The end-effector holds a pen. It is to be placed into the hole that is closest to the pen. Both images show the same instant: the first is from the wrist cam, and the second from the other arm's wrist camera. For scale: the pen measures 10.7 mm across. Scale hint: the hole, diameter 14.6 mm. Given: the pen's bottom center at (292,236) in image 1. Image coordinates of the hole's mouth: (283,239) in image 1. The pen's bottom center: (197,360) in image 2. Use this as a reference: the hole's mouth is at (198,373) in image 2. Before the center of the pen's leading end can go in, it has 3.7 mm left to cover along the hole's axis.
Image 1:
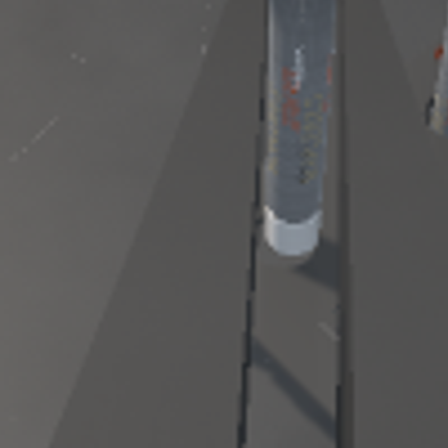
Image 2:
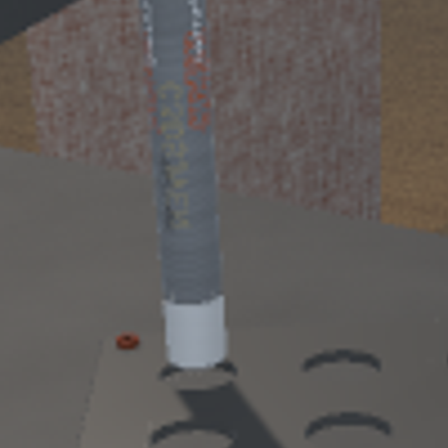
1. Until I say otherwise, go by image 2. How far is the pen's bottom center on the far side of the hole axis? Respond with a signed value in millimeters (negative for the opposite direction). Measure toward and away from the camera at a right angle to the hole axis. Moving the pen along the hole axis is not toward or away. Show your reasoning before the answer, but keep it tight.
Image 2: bottom at (197,360), hole at (198,373)
Image 1: bottom at (292,236), hole at (283,239)
Let g be the gap along the axis, d the offset away from image 2's camera, and s the offset to the right in image 2
s ≈ 0.0 mm
In image 2 it looks 2.3 mm out along the axis: 0.91 g + 0.42 d = 2.3
In image 1 it looks 1.8 mm across the axis (right is positive): -0.72 d + 0.69 s = 1.8
Solving: g = 3.7 mm, d = -2.5 mm
=> -2.5
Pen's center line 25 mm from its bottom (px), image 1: (295,166)
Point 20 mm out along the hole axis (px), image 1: (285,185)
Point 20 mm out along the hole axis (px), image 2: (191,270)
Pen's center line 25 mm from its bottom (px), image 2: (188,228)
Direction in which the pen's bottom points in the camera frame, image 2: [0.09, 0.86, 0.51]
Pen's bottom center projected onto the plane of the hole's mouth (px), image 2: (198,378)
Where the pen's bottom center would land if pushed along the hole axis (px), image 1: (292,245)
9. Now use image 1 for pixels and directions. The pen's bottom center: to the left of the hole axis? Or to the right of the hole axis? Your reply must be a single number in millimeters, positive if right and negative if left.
1.9
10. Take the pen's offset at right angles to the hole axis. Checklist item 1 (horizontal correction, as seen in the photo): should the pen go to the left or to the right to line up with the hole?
Left
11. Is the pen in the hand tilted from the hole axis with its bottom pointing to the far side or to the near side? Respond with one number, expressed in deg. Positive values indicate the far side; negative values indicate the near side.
0
